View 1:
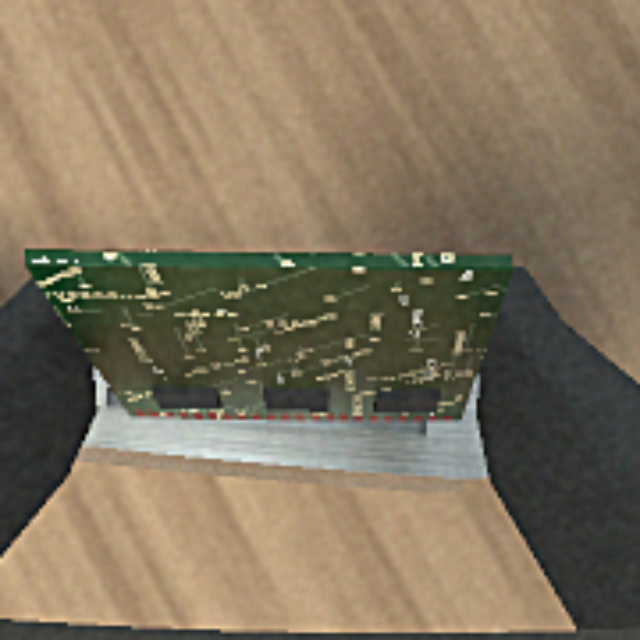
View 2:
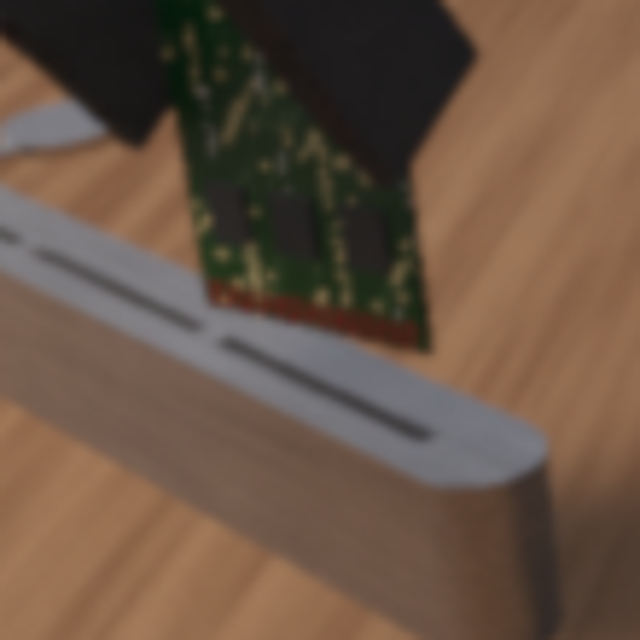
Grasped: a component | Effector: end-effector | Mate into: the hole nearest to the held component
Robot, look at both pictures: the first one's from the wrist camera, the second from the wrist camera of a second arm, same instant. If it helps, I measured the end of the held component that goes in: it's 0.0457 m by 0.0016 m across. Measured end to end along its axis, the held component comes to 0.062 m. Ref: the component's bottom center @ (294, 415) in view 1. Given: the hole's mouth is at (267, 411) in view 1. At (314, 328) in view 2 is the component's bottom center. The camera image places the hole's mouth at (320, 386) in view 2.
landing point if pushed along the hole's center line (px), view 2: (325, 398)
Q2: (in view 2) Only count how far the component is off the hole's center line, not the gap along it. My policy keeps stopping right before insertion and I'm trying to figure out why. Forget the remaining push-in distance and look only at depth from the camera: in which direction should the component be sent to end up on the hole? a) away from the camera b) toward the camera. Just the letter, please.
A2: a
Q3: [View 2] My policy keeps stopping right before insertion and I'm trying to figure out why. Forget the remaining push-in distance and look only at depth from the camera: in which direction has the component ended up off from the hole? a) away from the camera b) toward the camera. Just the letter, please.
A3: b
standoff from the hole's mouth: 10 mm
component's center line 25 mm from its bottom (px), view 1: (285, 367)
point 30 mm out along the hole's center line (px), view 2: (286, 172)
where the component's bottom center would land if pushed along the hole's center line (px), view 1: (290, 425)
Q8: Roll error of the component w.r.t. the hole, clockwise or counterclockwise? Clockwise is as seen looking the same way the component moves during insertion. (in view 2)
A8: counterclockwise
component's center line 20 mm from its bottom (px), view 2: (291, 175)
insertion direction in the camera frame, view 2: [0.07, 0.82, 0.57]
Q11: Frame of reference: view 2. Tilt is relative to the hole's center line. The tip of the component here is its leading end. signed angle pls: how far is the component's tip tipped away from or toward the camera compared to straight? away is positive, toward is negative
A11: -8.4°
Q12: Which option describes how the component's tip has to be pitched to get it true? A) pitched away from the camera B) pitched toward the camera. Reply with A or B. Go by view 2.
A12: A
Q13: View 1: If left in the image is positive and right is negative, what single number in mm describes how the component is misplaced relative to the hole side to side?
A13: -3 mm
